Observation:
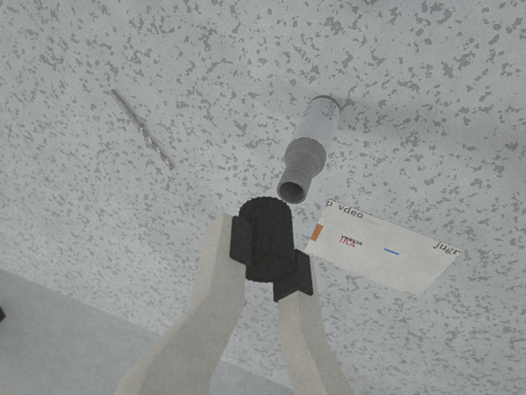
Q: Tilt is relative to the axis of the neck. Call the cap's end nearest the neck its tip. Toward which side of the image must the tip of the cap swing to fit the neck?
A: Right
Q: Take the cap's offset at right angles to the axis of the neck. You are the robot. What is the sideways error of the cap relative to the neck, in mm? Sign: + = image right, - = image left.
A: -5.6 mm
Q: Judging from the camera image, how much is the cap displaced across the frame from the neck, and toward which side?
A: 5.6 mm toward the left
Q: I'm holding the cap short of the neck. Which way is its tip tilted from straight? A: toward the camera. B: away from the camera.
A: A
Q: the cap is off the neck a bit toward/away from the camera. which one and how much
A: away, 2.4 mm
